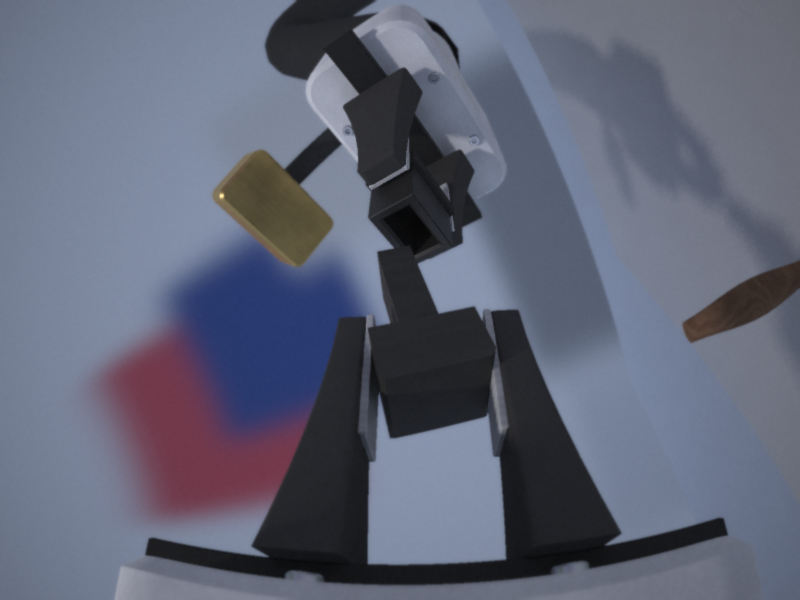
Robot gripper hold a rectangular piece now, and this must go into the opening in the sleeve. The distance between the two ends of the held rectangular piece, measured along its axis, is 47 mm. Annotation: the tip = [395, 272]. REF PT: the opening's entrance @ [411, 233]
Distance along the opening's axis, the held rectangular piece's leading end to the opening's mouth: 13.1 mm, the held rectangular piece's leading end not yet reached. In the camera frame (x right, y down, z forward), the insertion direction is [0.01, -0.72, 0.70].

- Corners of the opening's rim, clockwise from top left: [382, 221], [409, 206], [439, 245], [413, 257]
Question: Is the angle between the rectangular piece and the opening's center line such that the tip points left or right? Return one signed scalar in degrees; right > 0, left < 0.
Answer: -13
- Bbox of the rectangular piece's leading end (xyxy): [376, 244, 412, 297]
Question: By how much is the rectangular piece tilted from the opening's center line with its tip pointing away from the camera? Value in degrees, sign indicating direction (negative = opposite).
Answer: 7
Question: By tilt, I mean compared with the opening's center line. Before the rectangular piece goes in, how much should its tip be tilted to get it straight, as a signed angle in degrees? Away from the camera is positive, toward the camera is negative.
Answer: -7°
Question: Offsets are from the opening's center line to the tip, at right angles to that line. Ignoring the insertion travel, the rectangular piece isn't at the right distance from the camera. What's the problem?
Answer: It's too far from the camera.
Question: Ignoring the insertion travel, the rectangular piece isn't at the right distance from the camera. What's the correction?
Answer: Bring it closer to the camera.
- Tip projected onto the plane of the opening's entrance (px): [396, 243]
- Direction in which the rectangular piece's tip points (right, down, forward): [-0.21, -0.62, 0.76]
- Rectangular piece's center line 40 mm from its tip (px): [432, 377]
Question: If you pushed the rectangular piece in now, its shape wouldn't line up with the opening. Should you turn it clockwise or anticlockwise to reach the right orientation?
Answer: Turn it anticlockwise.
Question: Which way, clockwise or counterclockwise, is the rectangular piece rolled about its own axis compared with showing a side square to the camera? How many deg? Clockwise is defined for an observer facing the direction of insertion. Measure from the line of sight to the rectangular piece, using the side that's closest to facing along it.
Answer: Clockwise, 11 degrees
